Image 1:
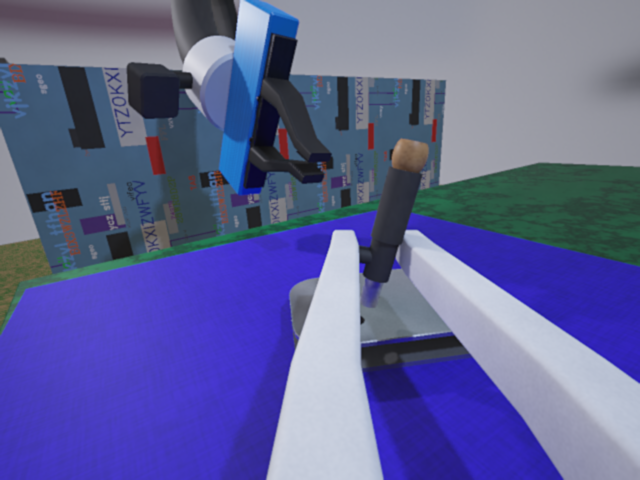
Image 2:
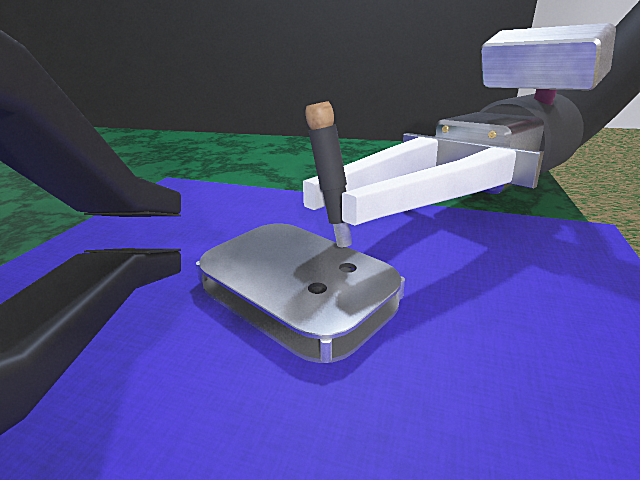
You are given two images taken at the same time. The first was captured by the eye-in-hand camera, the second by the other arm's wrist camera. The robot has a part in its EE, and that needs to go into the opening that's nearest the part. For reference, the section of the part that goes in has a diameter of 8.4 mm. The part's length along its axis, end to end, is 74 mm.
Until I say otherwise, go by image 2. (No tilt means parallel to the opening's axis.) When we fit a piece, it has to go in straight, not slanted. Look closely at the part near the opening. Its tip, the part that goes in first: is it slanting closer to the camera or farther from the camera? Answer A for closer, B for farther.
A
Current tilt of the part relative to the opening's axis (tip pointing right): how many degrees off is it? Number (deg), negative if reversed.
+12
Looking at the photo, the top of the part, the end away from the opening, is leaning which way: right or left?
left
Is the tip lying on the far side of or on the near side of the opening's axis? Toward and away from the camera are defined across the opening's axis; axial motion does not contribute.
Far side
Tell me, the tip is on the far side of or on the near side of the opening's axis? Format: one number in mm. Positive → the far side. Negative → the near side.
+6.4
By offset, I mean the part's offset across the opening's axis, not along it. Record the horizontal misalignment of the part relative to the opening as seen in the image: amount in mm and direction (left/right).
1.8 mm left
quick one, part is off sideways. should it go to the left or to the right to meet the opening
to the right
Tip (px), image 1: [367, 303]
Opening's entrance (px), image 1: [354, 320]
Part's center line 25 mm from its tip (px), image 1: [381, 254]
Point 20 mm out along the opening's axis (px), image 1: [354, 283]
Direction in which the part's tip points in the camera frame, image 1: [-0.20, 0.93, 0.31]
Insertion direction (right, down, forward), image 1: [0.06, 0.94, 0.34]
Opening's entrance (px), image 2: [347, 267]
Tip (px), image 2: [344, 244]
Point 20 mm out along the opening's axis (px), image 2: [348, 234]
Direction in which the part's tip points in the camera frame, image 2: [0.21, 0.94, 0.29]
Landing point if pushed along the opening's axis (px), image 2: [344, 261]
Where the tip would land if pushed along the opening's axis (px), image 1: [368, 323]
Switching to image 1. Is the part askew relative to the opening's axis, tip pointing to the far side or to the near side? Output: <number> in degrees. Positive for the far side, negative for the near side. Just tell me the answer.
-3
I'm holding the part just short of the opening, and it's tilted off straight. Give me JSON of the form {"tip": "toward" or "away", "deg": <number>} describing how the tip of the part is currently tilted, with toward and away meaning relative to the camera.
{"tip": "toward", "deg": 3}
